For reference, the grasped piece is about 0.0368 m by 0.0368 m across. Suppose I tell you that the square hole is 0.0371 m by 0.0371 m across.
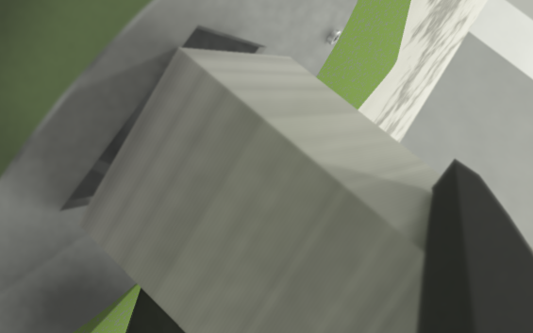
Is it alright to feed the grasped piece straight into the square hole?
Not yet. Swing the grasped piece's tail end 10.5° away from the camera, pivoting on its tip. Twist it 10.1° clockwise, as seen from its tail end. Then slide it straight in.
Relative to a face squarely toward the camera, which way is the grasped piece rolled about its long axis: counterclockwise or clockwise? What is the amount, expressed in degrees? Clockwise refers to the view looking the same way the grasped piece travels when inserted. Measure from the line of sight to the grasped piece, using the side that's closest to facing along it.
25.4° counterclockwise
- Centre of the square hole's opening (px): (176, 118)
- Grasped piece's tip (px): (193, 132)
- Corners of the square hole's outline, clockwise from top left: (196, 30), (263, 50), (159, 187), (65, 205)
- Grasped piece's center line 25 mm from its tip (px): (286, 215)
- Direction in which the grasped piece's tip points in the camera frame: [-0.75, -0.57, 0.33]
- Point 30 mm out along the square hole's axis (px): (296, 218)
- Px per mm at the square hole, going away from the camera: 1.7
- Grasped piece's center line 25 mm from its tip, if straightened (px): (293, 215)
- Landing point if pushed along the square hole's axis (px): (176, 118)
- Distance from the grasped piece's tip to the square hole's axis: 0 mm
